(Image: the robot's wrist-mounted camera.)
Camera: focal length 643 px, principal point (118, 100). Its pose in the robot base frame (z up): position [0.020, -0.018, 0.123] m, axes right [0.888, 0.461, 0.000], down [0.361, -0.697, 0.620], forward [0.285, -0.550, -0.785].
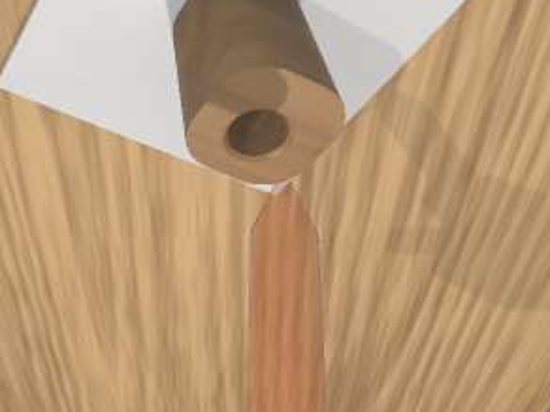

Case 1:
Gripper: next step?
Swing the gripped vial's back end 12° right and 11° toward the camera, pivoting on its tip. Move the gripped vial 2.5 mm left and 3.3 mm away from the camera. Then guide it straight in.
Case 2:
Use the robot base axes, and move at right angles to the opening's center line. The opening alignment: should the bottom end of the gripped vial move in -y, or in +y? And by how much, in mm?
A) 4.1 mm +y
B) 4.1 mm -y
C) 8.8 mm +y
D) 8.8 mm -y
B
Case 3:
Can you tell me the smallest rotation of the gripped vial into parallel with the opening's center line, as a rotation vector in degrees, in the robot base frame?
[-17, 1, 0]
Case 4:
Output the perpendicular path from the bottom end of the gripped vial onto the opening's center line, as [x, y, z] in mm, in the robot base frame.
[0.7, -4.1, 0.0]
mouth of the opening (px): (258, 136)
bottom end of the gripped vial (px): (283, 183)
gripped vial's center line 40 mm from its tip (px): (285, 393)
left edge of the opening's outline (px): (228, 143)
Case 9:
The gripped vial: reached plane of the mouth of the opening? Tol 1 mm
no
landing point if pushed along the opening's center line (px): (266, 123)
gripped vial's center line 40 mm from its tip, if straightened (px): (336, 371)
